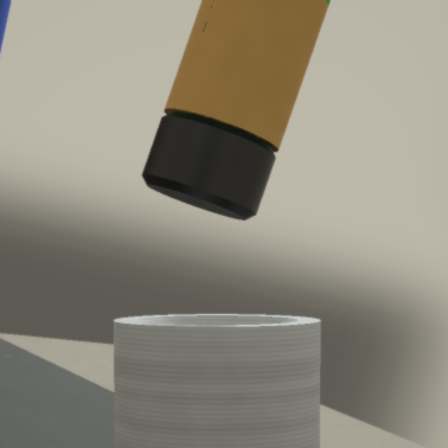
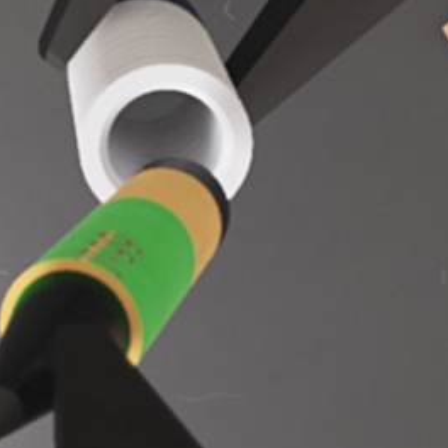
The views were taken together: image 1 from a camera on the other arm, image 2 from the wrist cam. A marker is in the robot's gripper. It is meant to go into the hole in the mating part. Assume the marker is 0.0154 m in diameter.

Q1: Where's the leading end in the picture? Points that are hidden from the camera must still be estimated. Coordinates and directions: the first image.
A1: [196, 202]
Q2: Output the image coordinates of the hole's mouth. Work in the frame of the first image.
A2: [217, 319]
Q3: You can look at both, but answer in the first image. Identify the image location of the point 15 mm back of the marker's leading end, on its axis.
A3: [235, 90]
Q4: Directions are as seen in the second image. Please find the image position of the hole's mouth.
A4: [166, 146]
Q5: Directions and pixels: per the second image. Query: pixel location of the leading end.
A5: [177, 209]
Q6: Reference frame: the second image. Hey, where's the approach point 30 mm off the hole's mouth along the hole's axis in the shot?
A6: [189, 223]
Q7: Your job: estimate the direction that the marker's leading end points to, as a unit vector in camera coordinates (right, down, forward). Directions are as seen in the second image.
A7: [0.27, -0.09, 0.96]
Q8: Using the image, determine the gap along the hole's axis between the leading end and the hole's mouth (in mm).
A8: 14.7
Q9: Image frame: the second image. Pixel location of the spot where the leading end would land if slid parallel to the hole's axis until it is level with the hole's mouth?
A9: [166, 172]
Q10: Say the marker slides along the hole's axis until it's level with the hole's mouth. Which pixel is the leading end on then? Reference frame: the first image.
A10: [196, 318]
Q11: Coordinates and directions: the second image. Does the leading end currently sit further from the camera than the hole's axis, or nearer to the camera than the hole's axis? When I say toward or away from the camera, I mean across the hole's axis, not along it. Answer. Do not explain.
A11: Further
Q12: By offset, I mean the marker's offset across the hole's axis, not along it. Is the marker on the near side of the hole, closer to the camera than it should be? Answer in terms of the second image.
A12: No
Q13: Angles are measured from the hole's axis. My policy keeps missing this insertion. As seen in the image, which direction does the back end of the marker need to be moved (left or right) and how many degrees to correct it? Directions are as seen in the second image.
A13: Right, 13 degrees
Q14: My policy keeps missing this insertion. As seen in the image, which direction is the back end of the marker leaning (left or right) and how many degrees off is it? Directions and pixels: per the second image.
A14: Left, 13 degrees
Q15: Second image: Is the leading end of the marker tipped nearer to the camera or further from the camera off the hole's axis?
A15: Further
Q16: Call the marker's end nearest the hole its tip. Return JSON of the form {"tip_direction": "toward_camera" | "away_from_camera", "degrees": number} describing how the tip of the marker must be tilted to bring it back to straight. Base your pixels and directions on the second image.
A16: {"tip_direction": "toward_camera", "degrees": 14}
